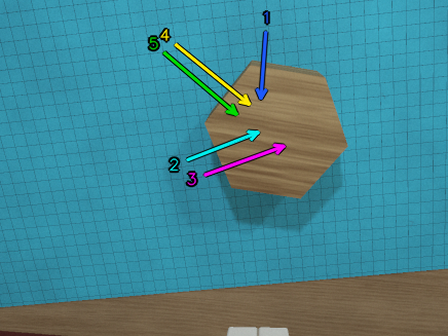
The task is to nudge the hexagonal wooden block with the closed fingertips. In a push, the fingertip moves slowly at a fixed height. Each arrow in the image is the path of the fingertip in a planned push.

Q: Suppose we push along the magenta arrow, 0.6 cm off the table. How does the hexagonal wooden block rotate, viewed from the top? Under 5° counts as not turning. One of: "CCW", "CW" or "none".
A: CCW

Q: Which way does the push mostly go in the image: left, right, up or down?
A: right

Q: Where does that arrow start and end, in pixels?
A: From (205, 174) to (283, 146)
